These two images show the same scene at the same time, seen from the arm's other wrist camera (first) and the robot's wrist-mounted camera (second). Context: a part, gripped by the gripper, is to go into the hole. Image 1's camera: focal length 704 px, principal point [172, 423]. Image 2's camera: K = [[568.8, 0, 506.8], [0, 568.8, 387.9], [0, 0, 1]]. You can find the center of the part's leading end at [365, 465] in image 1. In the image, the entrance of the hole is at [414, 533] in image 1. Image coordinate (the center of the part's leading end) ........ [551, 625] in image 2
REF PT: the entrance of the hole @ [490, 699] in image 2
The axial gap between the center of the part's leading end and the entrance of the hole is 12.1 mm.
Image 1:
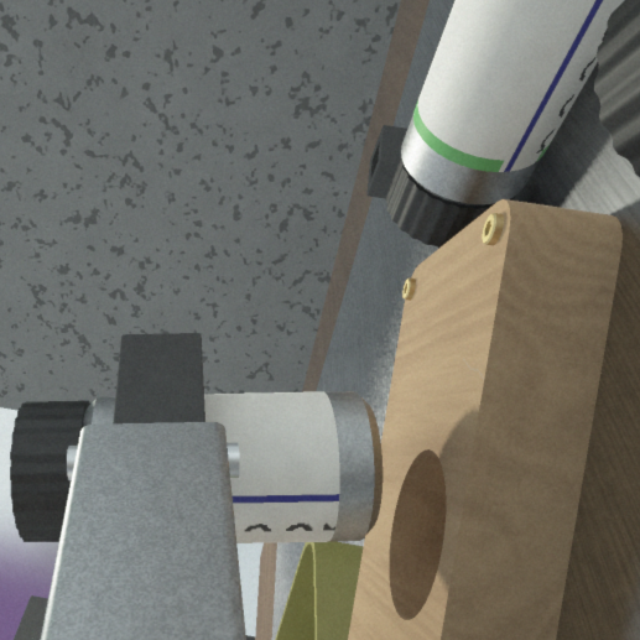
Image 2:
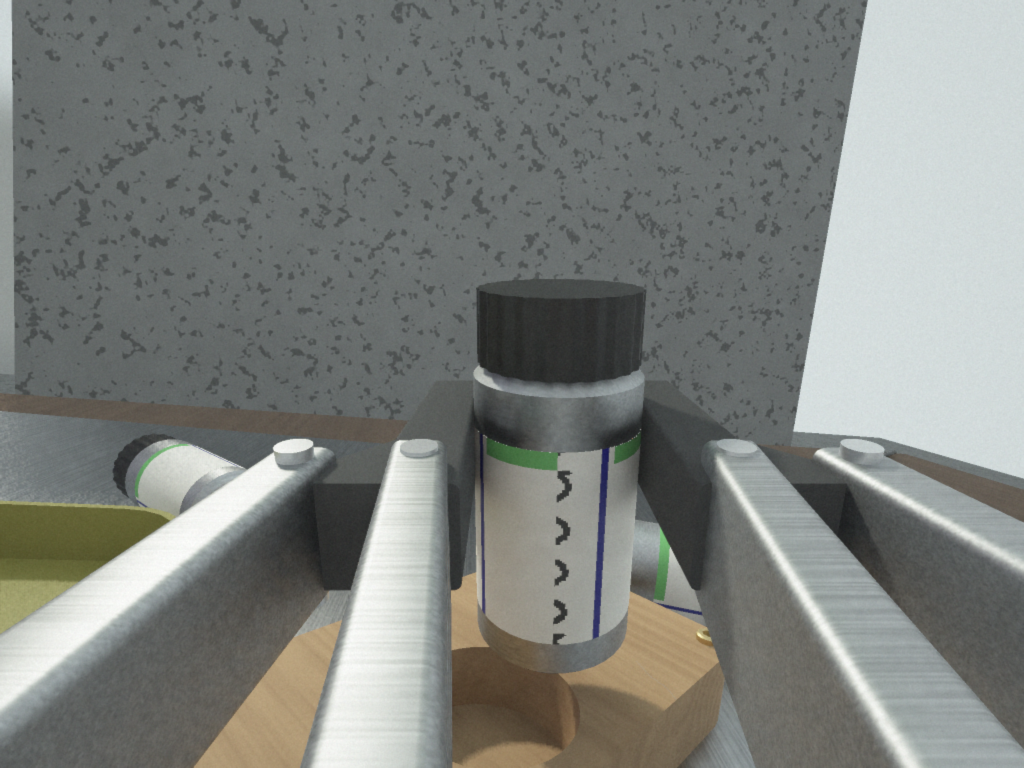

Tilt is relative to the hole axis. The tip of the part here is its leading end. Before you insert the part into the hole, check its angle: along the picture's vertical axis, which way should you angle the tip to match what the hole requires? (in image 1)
Down
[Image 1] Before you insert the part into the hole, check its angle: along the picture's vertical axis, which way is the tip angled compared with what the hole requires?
Up
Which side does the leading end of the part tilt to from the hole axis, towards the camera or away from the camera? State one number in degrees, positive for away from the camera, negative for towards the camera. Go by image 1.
1.5
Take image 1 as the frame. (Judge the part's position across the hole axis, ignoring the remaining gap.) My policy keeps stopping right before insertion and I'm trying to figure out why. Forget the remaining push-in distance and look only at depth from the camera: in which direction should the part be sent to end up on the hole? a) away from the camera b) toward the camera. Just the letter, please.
a
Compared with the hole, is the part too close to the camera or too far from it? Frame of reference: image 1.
Too close
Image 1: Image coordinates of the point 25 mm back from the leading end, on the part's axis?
[232, 467]
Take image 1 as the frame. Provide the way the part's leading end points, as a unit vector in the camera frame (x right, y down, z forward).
[1.00, -0.02, -0.02]
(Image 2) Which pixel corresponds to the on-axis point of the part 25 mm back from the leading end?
[554, 508]
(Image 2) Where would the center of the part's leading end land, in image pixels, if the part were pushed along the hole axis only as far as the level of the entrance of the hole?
[544, 683]
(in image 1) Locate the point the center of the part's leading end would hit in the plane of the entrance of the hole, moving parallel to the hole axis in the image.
[429, 476]
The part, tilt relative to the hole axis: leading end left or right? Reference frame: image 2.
right
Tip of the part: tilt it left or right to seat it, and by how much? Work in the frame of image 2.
Left by 5.0°
